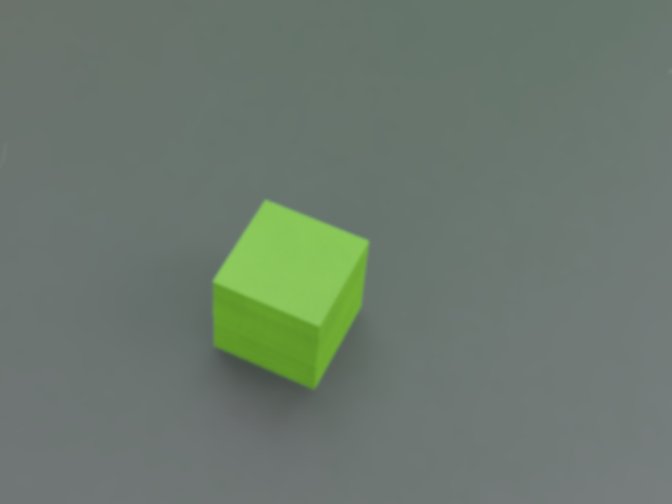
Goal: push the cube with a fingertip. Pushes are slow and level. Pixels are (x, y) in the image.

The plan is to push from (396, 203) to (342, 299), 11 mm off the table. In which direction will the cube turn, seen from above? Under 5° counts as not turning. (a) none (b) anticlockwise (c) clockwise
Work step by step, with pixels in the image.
In the image, it goes mostly down.
The center of mass is at (289, 294). Projected to the push's height, it's at (289, 306).
The push's line passes right of the center of mass.
Pushing down, right of the center of mass, turns it clockwise.
Answer: c
